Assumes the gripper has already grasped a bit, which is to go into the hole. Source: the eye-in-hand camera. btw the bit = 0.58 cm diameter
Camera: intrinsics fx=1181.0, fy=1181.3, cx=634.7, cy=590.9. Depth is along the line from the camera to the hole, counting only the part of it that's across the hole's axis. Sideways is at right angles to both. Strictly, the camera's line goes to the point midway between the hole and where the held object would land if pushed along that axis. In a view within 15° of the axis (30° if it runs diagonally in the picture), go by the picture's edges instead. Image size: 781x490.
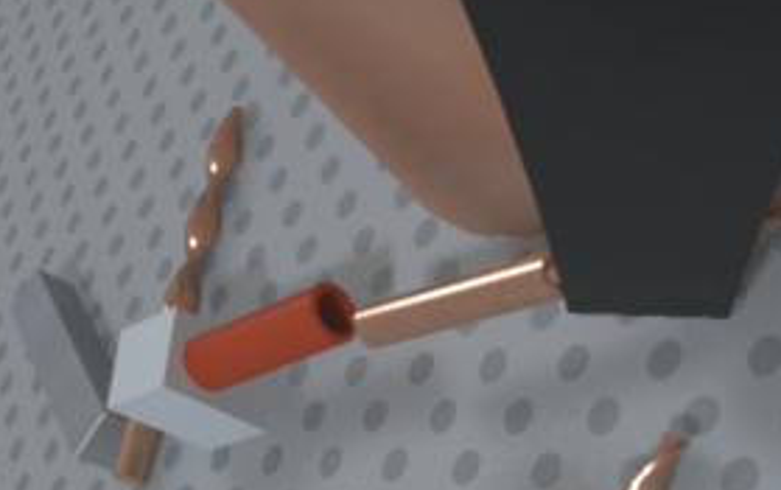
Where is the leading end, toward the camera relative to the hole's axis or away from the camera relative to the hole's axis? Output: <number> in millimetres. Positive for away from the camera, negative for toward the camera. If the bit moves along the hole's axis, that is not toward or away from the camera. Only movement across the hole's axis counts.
-4.5

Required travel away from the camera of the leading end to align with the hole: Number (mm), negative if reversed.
4.5

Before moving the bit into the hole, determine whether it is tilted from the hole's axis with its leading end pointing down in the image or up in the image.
Up

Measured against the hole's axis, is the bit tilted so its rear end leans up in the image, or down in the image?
Down

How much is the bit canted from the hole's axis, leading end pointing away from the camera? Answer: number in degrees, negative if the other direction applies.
-1
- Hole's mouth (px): (335, 312)
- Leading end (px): (367, 327)
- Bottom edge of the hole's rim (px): (345, 334)
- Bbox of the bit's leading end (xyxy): [354, 310, 379, 345]
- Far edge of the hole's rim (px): (350, 306)
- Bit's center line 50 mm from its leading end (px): (696, 235)
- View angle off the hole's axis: 46°
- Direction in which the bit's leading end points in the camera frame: [-0.84, 0.08, 0.53]
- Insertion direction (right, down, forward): [-0.81, 0.13, 0.57]

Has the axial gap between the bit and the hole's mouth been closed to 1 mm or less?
No
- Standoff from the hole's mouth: 8.5 mm
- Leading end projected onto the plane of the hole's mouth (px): (324, 344)
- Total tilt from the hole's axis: 4°
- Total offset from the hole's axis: 5.6 mm
